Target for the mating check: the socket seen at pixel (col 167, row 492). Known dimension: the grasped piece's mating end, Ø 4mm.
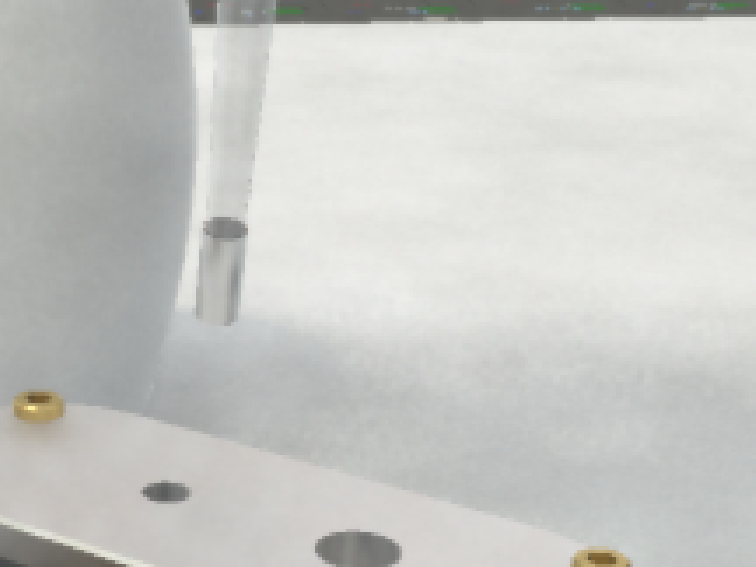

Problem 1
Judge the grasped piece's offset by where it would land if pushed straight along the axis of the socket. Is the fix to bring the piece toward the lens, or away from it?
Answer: Toward the lens, 11 mm.
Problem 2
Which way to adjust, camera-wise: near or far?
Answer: Near.
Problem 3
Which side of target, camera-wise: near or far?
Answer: Far.
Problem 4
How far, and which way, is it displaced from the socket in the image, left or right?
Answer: 4 mm right
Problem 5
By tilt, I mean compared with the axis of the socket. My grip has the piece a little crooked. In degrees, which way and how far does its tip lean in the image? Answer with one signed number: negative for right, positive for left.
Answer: 3°
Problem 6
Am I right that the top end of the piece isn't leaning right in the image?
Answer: No
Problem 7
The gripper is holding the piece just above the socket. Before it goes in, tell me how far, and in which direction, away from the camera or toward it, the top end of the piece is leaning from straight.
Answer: 11 degrees, toward the camera
